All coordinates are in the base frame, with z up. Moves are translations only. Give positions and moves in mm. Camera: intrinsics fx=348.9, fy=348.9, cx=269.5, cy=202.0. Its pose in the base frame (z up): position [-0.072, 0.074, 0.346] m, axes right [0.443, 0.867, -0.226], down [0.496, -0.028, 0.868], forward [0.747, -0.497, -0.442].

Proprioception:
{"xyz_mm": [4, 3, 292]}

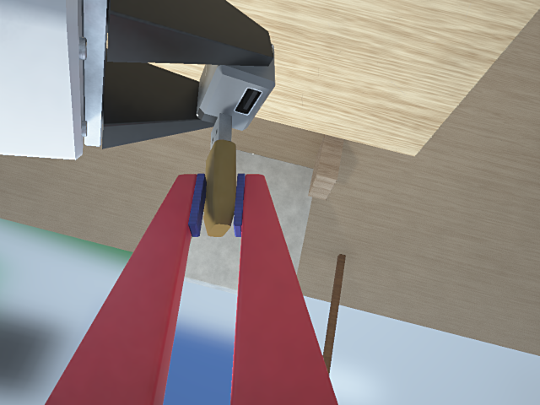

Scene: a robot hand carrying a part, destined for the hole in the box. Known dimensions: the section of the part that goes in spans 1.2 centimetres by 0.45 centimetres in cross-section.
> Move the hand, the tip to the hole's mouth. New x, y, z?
[-1, 16, 289]
